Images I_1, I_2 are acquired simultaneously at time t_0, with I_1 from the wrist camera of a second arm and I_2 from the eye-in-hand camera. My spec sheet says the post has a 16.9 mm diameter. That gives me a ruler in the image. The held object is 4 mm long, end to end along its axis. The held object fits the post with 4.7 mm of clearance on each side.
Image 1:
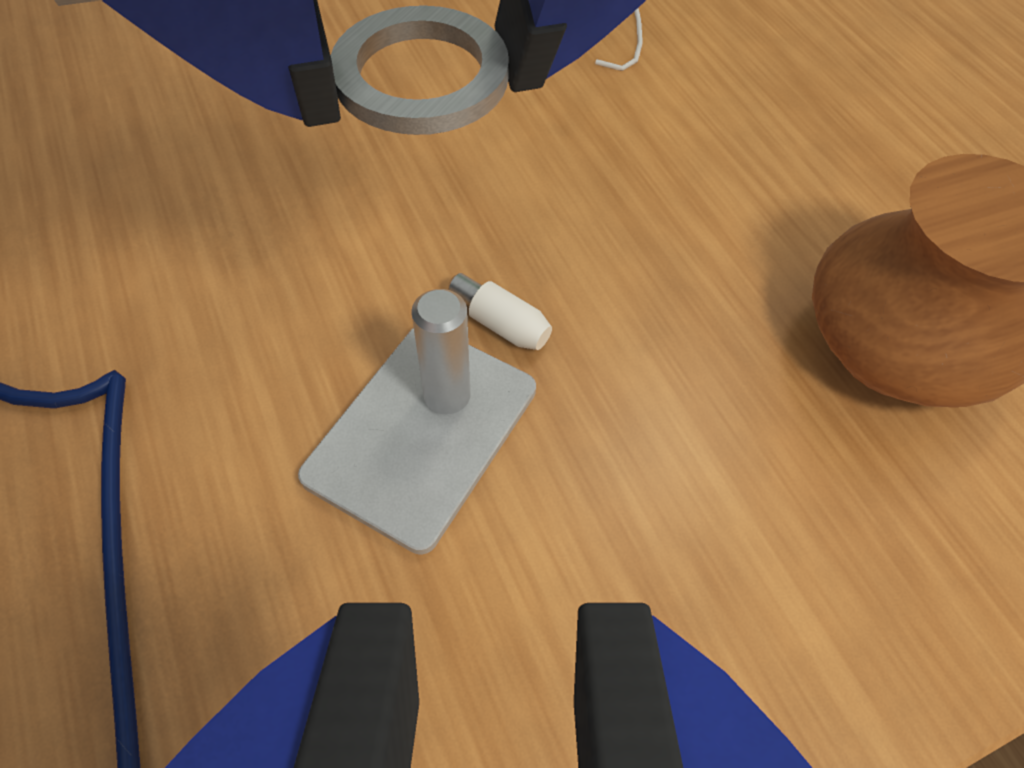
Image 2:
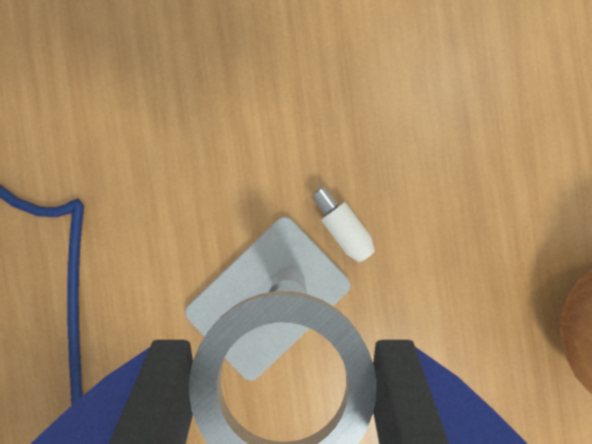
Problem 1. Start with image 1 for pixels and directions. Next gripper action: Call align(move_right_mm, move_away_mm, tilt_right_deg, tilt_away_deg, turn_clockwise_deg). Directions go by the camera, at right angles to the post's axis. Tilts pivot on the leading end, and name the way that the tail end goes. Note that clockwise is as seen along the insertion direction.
align(-0.9, -0.2, 0, 0, 0)
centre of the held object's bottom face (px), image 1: (421, 76)
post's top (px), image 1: (438, 306)
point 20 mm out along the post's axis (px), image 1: (434, 263)
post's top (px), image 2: (287, 301)
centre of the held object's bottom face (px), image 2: (283, 379)
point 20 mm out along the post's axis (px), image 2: (286, 313)
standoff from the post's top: 80 mm
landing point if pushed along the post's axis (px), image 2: (289, 301)
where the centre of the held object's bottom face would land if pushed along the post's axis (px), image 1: (441, 305)

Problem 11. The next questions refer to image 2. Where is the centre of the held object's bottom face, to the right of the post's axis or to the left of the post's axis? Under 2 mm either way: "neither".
neither

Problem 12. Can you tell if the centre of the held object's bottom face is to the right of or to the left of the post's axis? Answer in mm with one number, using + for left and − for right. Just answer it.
-1
